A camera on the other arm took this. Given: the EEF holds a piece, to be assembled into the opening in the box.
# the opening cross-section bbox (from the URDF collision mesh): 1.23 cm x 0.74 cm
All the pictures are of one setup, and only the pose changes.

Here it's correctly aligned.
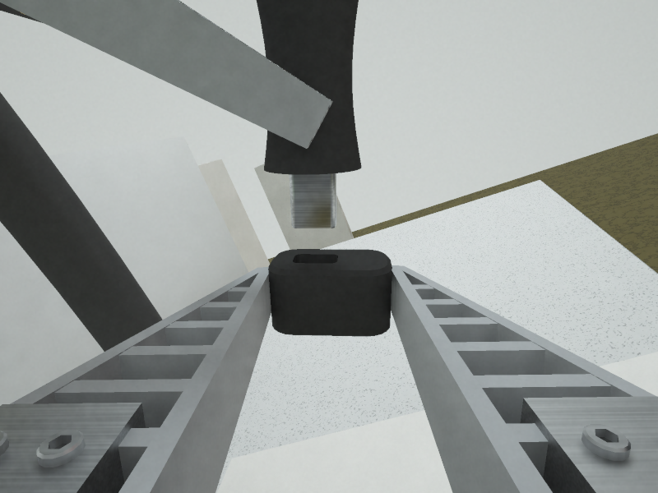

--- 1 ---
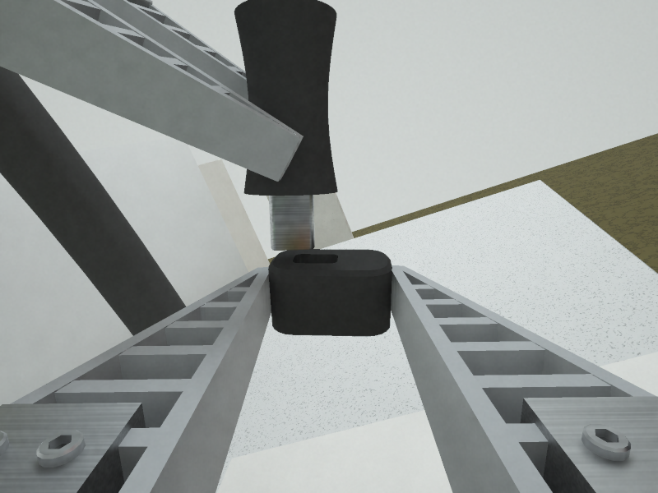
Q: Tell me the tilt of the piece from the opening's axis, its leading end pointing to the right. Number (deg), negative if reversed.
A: -1

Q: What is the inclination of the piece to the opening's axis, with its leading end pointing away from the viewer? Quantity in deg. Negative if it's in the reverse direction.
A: -6

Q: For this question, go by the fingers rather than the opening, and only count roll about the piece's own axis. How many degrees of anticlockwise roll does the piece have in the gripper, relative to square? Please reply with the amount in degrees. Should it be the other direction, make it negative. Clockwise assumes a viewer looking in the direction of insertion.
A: +13

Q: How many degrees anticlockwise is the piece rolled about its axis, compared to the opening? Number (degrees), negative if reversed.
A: +9

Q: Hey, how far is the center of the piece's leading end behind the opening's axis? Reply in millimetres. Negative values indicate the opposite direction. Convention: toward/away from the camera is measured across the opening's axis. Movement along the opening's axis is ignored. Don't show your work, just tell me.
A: +1.1
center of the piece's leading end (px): [293, 247]
